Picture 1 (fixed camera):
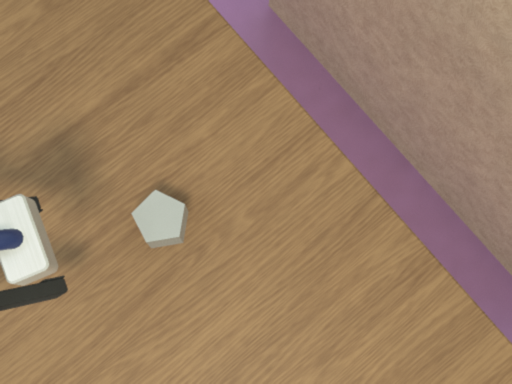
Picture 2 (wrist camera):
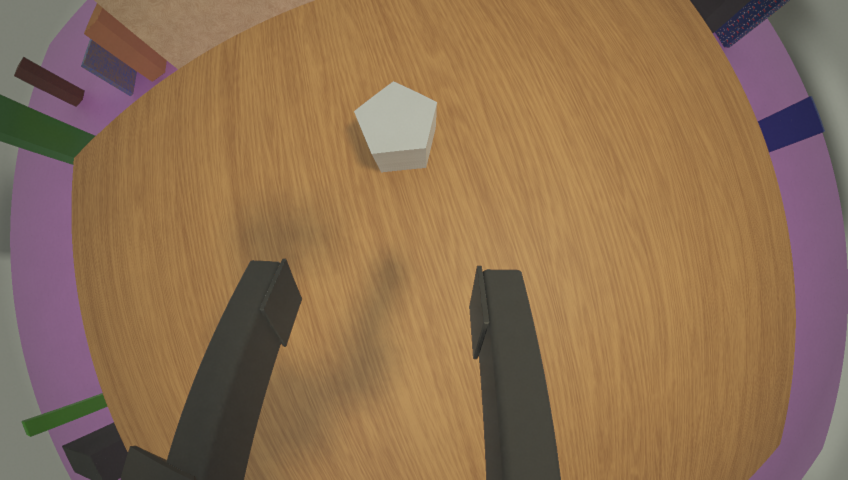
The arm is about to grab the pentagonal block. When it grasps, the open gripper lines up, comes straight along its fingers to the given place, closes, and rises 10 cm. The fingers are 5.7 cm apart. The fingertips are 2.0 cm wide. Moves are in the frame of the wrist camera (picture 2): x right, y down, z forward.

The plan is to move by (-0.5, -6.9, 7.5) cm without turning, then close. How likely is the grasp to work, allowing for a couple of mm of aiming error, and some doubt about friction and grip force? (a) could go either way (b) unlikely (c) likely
a

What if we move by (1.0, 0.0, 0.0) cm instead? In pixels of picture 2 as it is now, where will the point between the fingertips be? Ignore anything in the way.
(411, 284)

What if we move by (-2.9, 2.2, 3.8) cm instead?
(330, 320)
